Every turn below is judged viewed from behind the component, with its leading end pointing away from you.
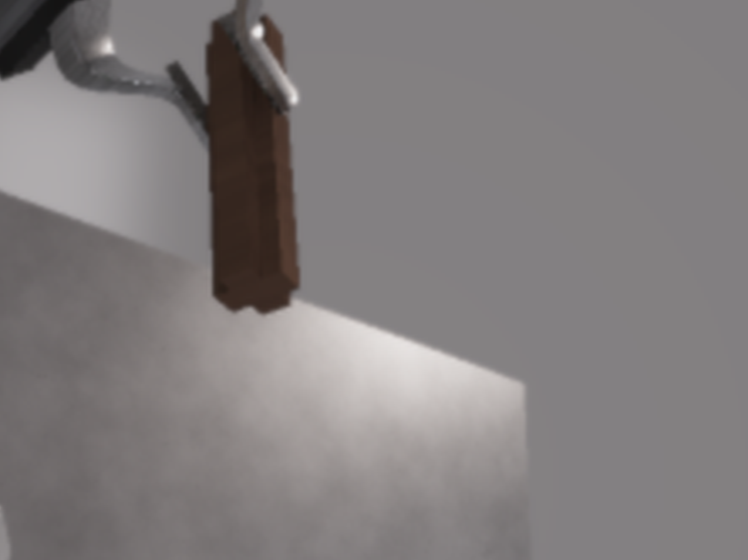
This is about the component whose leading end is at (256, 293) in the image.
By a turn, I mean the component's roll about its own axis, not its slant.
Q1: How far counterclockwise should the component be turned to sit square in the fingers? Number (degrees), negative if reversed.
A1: -15

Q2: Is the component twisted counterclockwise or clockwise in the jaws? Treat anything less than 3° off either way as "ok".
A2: Counterclockwise
